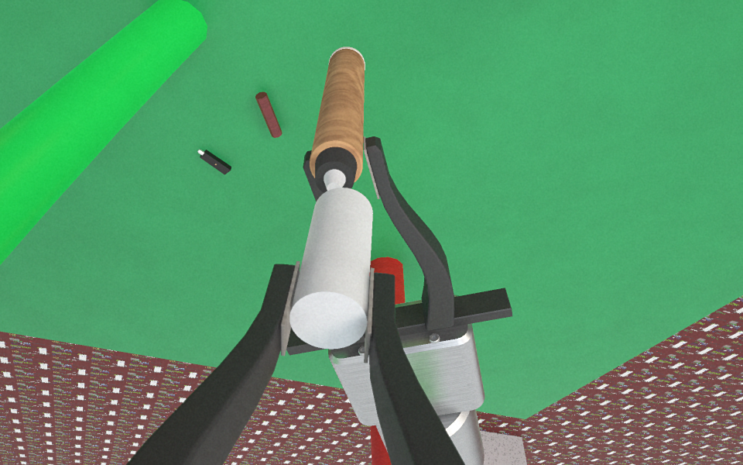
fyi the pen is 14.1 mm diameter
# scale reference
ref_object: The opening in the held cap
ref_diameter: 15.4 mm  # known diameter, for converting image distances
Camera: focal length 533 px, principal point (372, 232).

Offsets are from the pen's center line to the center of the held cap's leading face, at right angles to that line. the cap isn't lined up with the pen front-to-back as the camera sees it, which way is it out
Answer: back, away from the camera

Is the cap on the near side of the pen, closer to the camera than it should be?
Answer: No

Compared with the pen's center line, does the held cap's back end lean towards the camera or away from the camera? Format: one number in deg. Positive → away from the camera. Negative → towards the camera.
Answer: 0

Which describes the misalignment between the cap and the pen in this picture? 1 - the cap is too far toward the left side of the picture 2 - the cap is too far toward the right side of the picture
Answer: 2

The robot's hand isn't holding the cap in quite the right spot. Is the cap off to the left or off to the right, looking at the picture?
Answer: It's off to the right.
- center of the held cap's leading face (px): (343, 212)
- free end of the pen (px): (333, 188)
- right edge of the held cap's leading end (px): (372, 216)
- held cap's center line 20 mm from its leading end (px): (338, 252)
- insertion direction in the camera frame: [-0.01, -0.57, 0.82]
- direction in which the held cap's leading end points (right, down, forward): [0.03, -0.56, 0.83]
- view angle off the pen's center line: 30°
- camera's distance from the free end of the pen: 16.7 cm

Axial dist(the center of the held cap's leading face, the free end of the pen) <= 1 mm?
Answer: no
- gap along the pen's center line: 10 mm
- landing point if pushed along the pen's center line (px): (344, 195)
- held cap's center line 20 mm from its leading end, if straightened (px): (340, 253)
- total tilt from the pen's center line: 2°
